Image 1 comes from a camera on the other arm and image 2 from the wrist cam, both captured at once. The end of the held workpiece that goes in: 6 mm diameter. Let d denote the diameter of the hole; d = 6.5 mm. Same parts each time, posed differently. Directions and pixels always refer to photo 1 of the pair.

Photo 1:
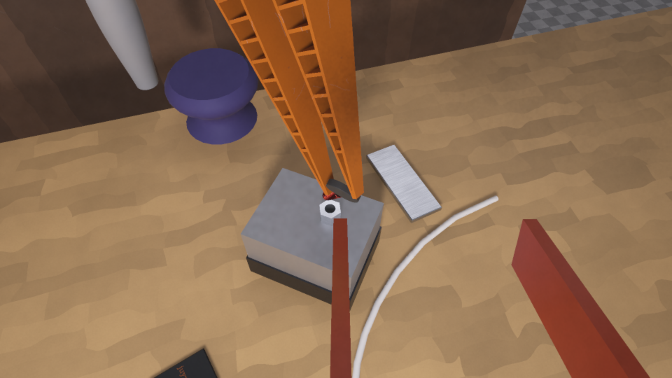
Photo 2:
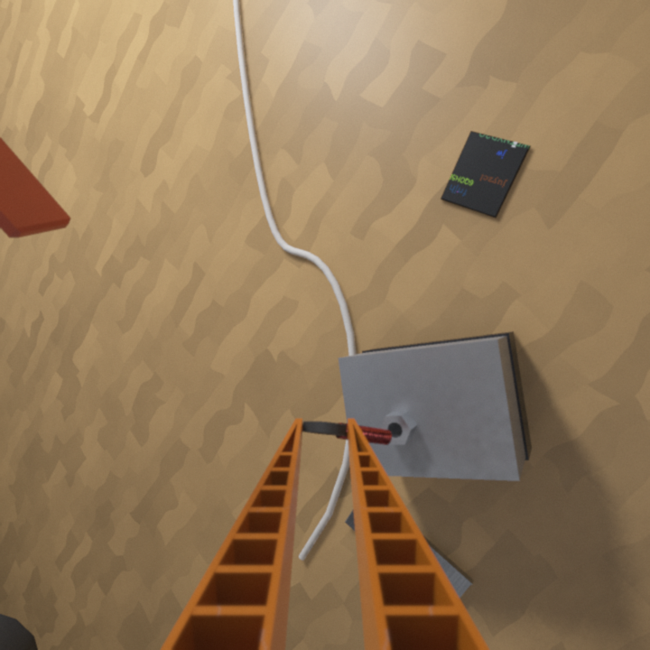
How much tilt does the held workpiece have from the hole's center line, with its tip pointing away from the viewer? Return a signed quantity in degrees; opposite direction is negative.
30
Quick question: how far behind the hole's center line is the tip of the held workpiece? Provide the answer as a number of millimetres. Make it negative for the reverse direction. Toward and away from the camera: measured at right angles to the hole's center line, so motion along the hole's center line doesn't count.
0.5
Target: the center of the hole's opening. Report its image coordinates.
x=330, y=208
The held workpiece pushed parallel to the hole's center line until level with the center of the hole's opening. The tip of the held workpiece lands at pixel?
x=327, y=207
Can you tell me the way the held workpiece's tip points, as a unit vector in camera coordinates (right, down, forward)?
[-0.30, 0.09, 0.95]

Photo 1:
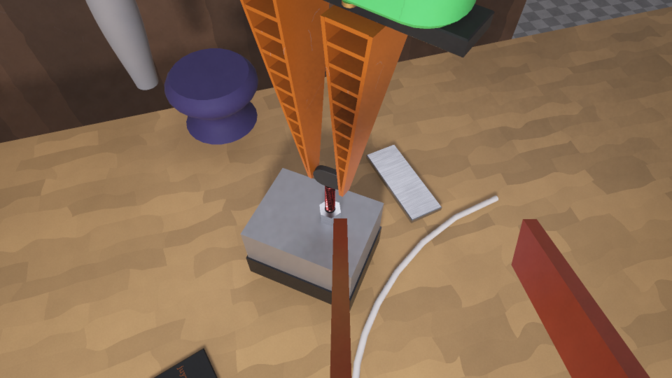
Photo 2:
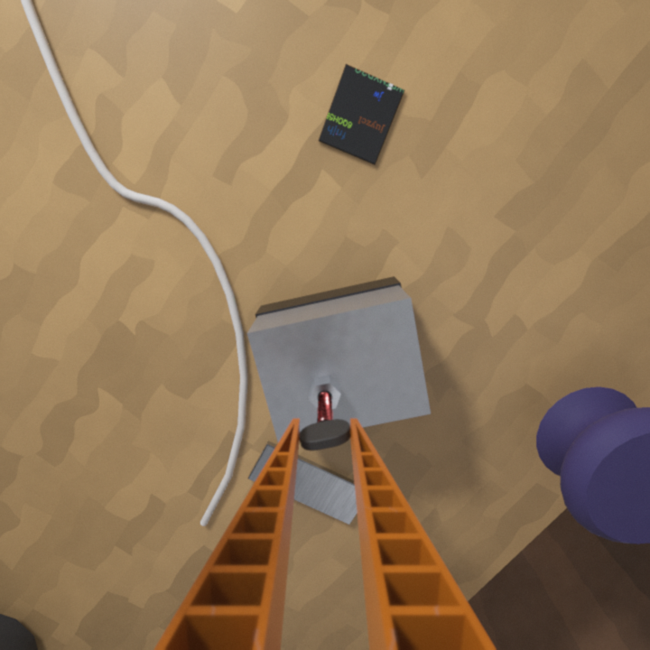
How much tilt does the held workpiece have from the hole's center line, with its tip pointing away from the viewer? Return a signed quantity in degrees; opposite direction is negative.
0
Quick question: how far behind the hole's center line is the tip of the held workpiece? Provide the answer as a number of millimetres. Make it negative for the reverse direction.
0.0
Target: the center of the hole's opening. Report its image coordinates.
x=330, y=208
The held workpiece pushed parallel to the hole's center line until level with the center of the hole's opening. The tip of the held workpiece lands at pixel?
x=330, y=208
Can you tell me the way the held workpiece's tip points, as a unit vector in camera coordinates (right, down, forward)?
[-0.01, 0.58, 0.81]

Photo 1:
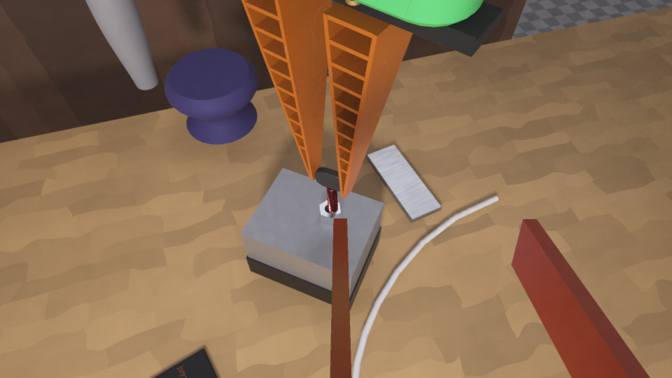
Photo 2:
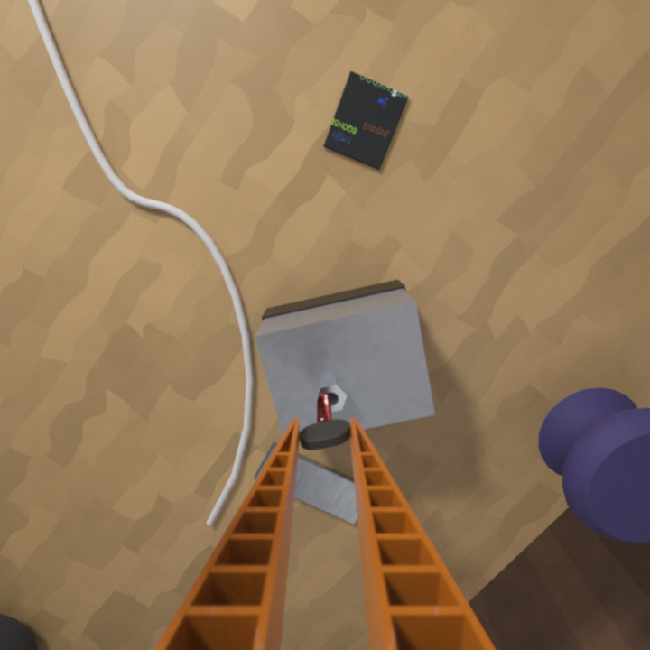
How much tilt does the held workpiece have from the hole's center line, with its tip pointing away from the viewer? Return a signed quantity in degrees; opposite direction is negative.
1
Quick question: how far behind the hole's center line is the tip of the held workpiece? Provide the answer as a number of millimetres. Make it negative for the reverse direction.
-3.0
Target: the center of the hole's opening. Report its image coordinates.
x=330, y=208
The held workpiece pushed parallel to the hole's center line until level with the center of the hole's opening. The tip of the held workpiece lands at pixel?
x=333, y=212
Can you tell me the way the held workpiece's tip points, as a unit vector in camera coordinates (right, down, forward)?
[0.02, 0.57, 0.82]

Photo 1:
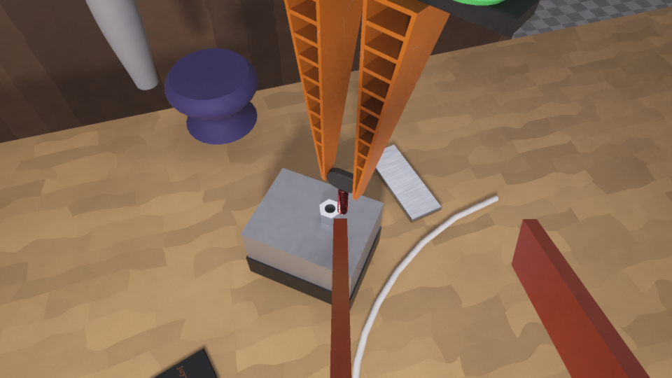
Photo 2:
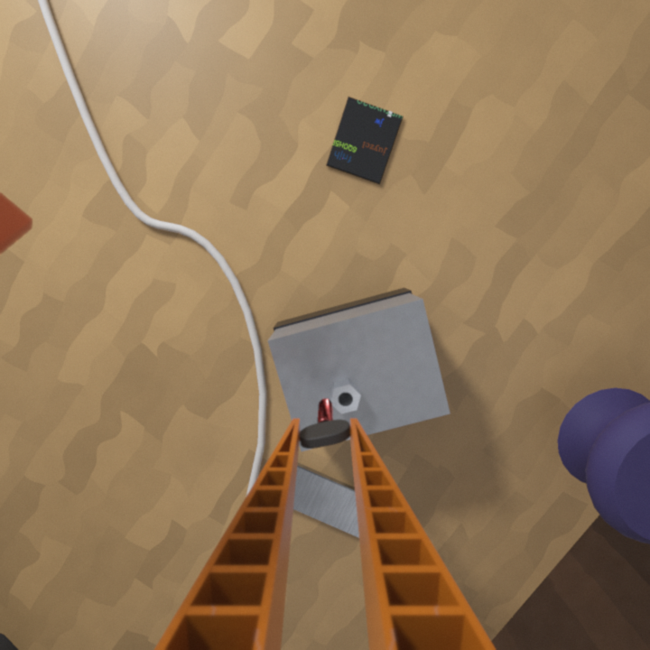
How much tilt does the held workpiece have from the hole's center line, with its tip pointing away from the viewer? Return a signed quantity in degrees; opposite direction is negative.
0
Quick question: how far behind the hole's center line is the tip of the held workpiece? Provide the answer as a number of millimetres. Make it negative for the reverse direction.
-4.8
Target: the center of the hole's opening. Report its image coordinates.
x=330, y=208
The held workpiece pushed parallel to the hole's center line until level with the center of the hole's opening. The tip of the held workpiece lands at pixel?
x=342, y=215
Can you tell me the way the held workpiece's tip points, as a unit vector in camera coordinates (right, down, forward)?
[-0.01, 0.58, 0.81]
